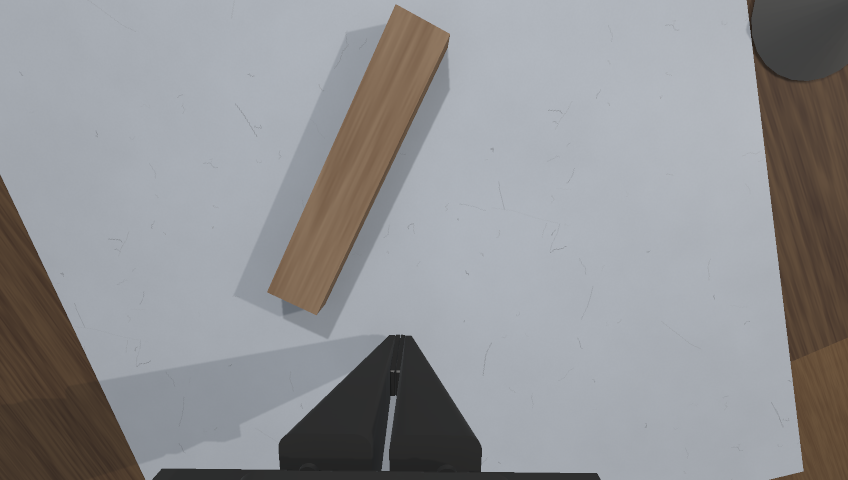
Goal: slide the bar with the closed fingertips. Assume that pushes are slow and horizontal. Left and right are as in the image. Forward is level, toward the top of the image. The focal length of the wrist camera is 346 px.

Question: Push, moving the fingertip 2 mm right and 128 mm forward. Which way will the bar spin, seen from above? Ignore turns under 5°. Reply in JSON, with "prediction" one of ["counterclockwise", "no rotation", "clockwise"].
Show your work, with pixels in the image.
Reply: The push goes from (400, 345) to (402, 74).
In the image, it goes mostly up.
The center of mass is at (356, 171).
The push's line passes right of the center of mass.
Pushing up, right of the center of mass, turns it counterclockwise.
Answer: {"prediction": "counterclockwise"}

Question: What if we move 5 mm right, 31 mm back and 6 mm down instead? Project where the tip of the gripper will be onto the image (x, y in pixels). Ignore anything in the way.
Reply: (410, 394)
